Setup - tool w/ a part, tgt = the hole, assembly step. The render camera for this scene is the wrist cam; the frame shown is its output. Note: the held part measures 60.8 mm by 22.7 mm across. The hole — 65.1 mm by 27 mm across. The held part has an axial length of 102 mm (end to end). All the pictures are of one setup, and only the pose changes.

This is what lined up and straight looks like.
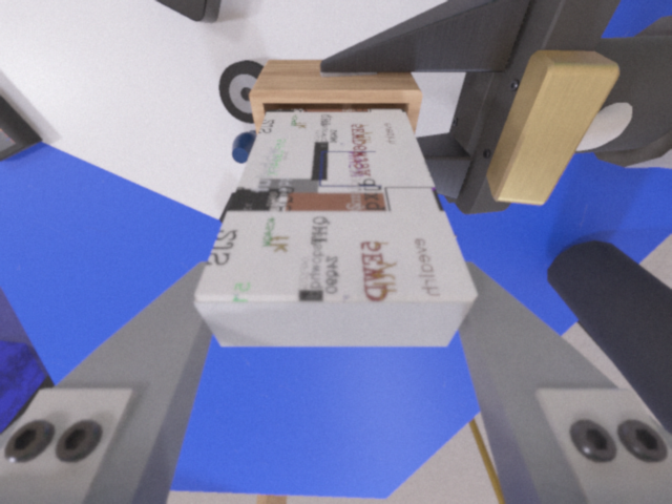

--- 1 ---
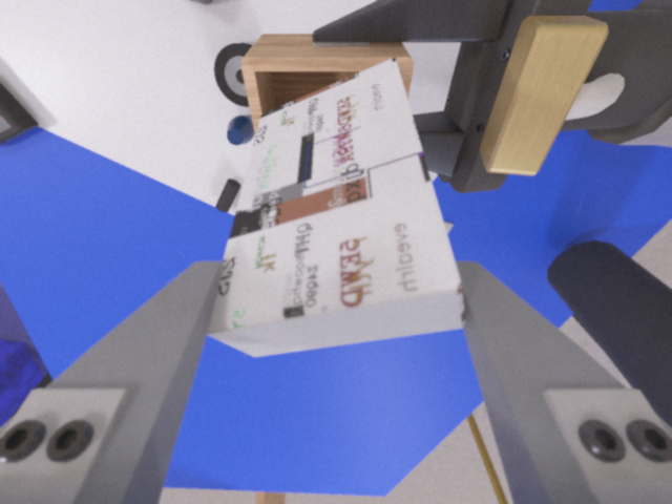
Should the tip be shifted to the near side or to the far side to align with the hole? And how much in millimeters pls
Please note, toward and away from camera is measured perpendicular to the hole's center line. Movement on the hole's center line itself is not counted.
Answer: far side, 1.0 mm
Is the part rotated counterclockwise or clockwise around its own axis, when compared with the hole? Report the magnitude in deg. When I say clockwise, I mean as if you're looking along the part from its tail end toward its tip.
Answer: counterclockwise, 22.1°
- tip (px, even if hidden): (333, 110)
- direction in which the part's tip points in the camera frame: [-0.01, -0.81, 0.58]

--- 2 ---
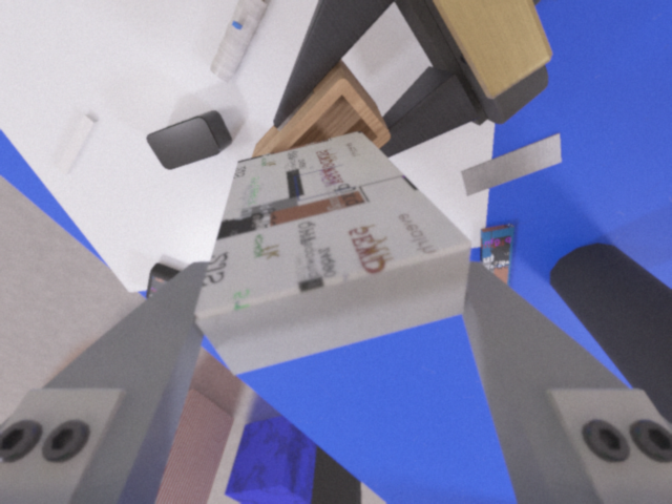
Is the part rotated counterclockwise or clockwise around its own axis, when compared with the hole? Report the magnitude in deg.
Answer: clockwise, 33.2°
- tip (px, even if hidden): (305, 167)
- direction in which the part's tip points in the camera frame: [-0.18, -0.57, 0.80]

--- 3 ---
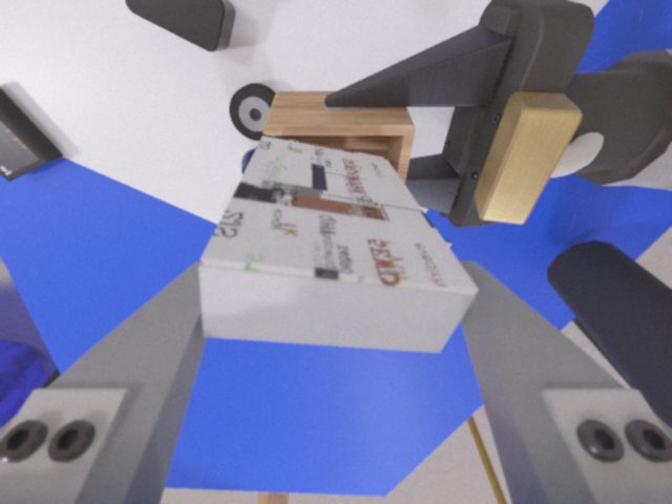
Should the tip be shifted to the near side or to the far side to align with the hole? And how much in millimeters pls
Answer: far side, 0.2 mm
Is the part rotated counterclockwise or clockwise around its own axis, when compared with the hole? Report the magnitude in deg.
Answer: clockwise, 12.3°
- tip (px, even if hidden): (322, 167)
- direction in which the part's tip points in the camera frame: [-0.08, -0.57, 0.82]

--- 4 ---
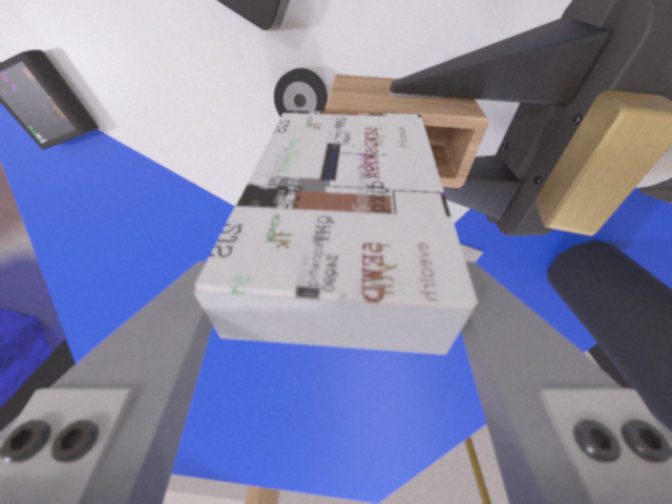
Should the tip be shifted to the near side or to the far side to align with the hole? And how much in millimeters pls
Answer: far side, 11.2 mm
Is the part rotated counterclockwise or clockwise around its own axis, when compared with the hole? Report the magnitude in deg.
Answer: counterclockwise, 2.6°
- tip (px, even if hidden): (350, 135)
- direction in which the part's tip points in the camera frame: [0.08, -0.72, 0.69]

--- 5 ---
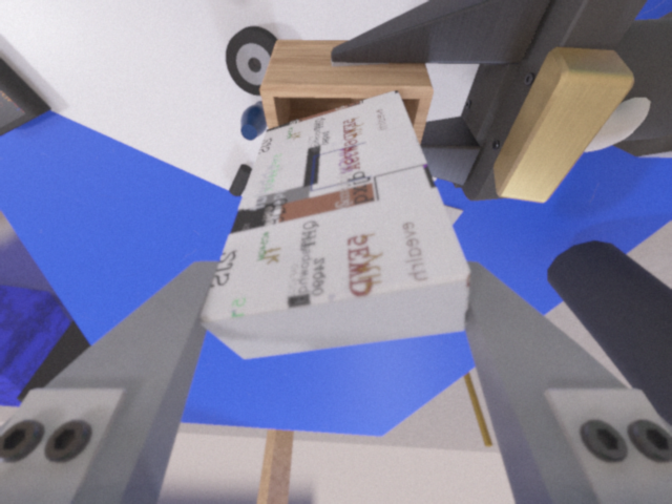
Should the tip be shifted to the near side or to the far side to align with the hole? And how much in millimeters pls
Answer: near side, 1.2 mm
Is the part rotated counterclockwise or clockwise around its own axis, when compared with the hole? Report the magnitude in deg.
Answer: counterclockwise, 16.1°
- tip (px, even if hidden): (336, 133)
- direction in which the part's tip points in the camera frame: [0.00, -0.73, 0.68]

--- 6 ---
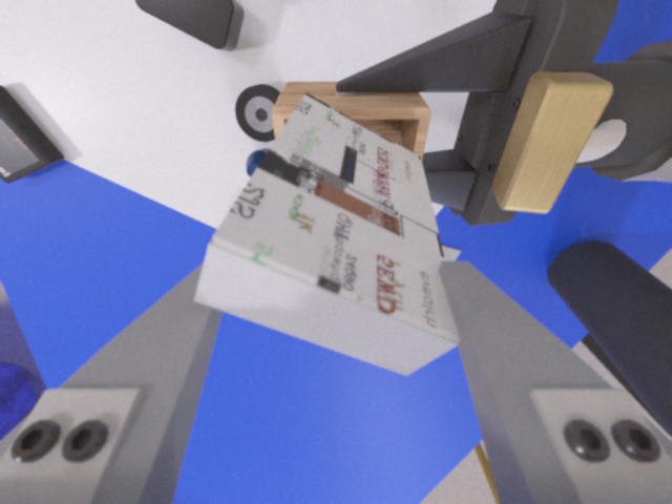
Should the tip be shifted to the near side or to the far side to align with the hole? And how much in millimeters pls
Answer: far side, 2.4 mm
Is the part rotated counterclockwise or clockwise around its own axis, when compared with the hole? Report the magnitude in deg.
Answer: clockwise, 26.4°
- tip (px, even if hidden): (354, 146)
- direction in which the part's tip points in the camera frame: [0.11, -0.67, 0.73]

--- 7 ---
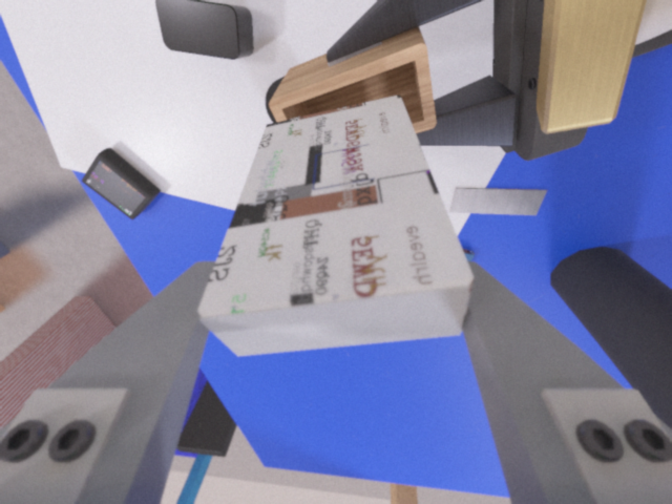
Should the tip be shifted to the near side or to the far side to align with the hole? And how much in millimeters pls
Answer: near side, 4.6 mm
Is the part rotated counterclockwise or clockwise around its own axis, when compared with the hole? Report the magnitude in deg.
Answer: clockwise, 8.3°
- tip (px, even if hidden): (336, 133)
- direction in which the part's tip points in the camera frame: [0.00, -0.73, 0.68]
